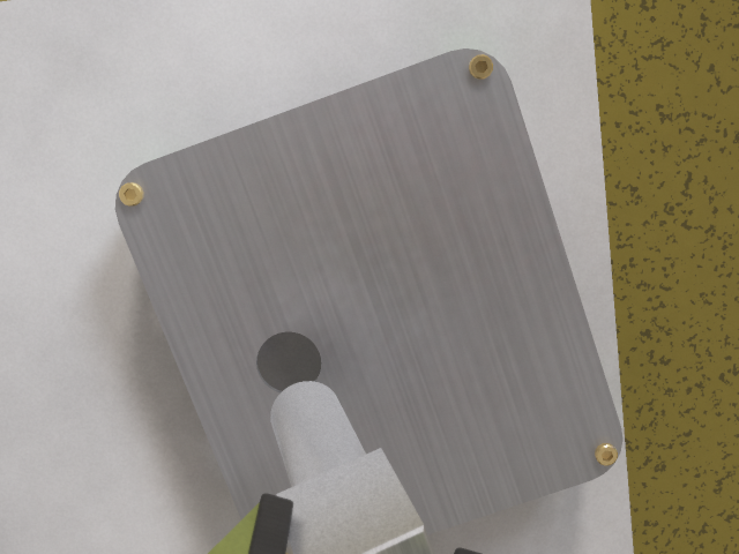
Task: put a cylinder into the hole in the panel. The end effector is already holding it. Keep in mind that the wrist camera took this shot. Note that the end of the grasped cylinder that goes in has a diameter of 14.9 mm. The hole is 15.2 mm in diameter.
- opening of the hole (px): [288, 363]
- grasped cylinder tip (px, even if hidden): [303, 409]
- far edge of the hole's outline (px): [281, 393]
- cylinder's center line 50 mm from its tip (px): [360, 547]
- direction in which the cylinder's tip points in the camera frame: [-0.25, -0.29, 0.92]
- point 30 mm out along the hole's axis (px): [275, 405]
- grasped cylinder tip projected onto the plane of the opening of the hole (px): [309, 382]

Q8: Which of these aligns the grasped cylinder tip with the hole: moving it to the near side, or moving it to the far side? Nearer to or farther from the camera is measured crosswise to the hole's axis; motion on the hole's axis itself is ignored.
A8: near side

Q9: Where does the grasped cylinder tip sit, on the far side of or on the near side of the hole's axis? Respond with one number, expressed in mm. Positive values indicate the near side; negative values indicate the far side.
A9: -3

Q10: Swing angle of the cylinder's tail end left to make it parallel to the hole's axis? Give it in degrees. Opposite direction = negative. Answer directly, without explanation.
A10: 15

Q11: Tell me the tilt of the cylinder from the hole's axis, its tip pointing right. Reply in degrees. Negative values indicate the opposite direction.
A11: -15

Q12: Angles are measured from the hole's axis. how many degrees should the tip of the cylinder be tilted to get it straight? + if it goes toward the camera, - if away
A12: -3°

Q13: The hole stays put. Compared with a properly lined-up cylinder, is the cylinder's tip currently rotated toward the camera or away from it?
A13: The tip is rotated 3° toward the camera.
